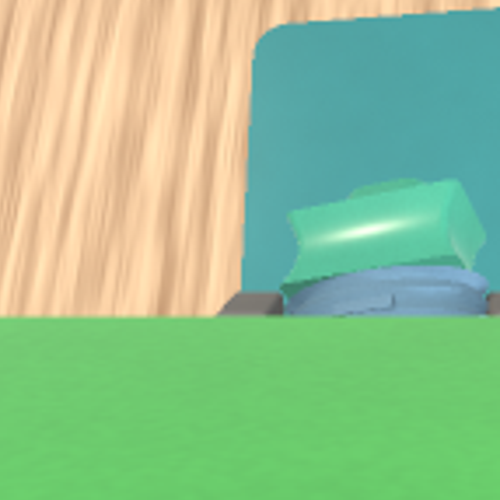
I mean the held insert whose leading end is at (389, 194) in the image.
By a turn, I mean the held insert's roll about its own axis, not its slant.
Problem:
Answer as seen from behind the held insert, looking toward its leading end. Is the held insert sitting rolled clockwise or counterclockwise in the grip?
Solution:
Counterclockwise
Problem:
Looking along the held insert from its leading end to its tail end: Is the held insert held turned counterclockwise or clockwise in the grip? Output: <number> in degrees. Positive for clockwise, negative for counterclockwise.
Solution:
19.1
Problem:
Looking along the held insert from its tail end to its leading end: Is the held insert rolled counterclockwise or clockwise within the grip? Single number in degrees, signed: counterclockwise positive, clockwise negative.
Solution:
19.1
